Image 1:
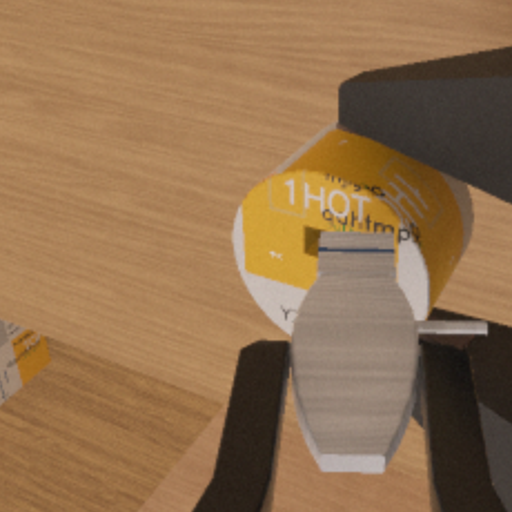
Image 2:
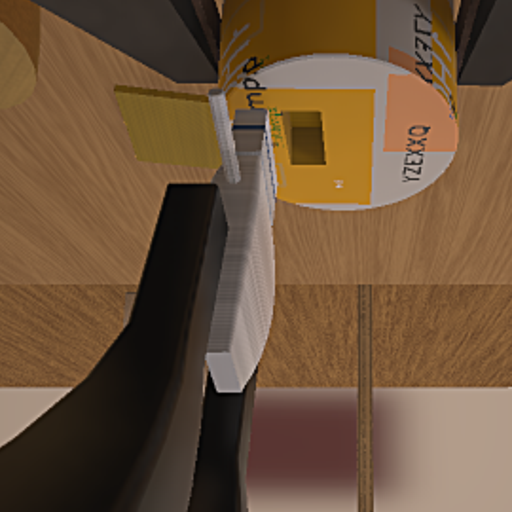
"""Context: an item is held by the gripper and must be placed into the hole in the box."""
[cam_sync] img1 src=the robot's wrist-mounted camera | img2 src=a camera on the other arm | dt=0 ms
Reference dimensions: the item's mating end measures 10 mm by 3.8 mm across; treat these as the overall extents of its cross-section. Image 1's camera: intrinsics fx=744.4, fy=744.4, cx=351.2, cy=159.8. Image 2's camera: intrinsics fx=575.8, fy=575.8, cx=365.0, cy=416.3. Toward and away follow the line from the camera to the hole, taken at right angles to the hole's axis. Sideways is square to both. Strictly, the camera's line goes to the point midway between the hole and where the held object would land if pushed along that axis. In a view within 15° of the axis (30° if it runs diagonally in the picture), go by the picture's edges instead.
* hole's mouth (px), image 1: (337, 248)
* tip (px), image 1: (356, 243)
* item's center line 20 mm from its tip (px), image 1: (354, 342)
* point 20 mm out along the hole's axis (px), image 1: (269, 328)
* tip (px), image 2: (258, 146)
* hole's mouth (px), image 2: (304, 139)
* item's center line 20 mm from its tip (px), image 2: (242, 251)
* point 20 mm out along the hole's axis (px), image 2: (302, 276)
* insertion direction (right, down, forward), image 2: [0.00, -0.99, 0.17]
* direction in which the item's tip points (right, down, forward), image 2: [-0.02, -0.83, 0.55]
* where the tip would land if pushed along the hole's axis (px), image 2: (259, 113)
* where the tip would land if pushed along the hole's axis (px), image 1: (370, 226)
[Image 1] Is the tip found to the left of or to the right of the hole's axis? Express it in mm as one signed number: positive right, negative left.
1.6
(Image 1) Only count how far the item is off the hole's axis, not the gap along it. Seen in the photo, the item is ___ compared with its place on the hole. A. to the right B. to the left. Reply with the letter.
A
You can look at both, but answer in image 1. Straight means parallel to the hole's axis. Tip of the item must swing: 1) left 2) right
2
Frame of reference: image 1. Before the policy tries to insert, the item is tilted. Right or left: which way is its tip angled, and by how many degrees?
Left, 20 degrees
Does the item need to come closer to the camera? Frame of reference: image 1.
No.
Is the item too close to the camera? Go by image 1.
Yes.
